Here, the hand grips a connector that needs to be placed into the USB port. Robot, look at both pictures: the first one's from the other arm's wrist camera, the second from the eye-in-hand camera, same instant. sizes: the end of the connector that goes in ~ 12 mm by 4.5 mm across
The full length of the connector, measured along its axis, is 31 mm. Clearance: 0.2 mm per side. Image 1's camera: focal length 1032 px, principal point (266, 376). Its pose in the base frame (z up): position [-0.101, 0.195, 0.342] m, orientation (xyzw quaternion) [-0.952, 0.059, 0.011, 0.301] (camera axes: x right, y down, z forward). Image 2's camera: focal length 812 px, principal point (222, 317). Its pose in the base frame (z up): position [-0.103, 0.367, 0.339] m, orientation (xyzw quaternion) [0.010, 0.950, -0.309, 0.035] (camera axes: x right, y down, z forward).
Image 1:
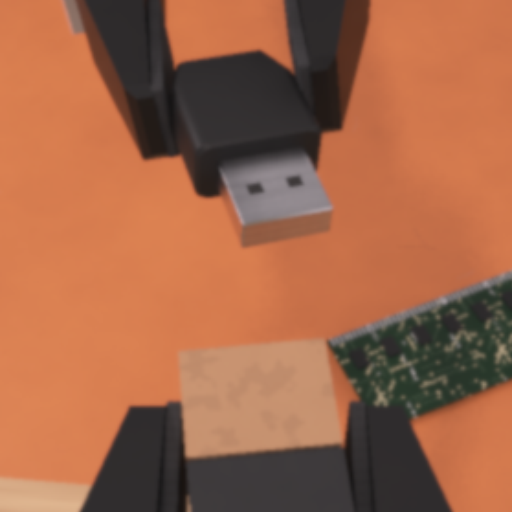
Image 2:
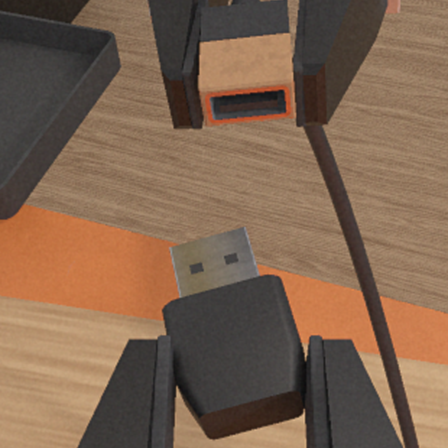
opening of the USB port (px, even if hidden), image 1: (251, 363)
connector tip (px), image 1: (287, 228)
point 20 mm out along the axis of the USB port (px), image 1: (234, 224)
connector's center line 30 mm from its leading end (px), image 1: (221, 80)
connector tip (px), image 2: (209, 245)
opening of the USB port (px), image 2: (248, 105)
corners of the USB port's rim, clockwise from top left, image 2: (209, 96), (284, 89), (286, 113), (213, 120)
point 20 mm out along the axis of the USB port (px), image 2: (250, 190)
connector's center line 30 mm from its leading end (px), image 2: (251, 411)
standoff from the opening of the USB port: 24 mm
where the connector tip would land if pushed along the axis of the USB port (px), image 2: (211, 139)
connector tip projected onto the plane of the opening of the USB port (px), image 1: (313, 390)
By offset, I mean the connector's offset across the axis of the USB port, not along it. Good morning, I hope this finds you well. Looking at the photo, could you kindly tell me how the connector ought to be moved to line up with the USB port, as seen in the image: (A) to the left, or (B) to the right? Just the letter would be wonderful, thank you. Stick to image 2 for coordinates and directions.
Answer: B
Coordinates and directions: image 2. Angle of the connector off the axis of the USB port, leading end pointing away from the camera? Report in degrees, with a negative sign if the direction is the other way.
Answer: 0
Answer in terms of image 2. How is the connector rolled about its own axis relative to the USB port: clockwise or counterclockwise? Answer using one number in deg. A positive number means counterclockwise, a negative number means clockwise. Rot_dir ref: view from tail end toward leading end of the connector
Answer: 3
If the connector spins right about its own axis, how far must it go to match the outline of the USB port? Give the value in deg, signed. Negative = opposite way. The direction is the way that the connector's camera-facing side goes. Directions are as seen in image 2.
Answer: 3
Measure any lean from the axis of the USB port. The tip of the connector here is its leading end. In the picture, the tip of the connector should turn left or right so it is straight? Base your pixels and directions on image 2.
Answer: right
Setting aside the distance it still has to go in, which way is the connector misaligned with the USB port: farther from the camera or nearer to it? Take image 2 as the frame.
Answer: Farther
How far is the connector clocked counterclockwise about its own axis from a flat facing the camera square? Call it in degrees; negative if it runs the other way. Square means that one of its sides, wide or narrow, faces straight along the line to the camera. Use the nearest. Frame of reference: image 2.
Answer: 2
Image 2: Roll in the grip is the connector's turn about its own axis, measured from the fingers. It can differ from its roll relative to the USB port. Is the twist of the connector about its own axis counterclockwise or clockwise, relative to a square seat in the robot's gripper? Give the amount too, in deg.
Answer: counterclockwise, 10 degrees
